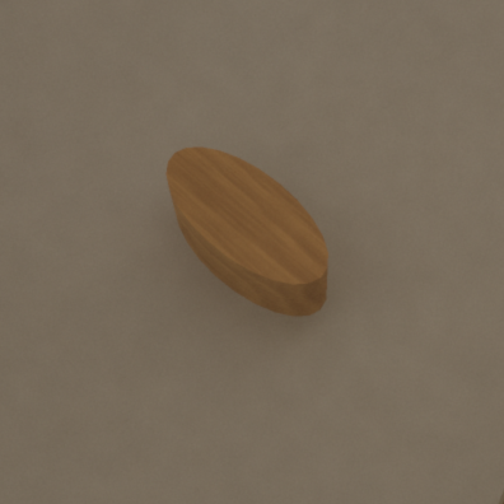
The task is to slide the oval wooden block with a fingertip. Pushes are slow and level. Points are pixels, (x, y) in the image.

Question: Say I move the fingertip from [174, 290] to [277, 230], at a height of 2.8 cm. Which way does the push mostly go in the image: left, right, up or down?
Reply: right

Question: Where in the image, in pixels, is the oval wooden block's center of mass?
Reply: [246, 230]

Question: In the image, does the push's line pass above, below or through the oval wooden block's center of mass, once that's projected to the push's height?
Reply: Below it

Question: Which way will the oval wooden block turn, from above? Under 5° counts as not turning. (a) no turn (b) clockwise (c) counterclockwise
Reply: c
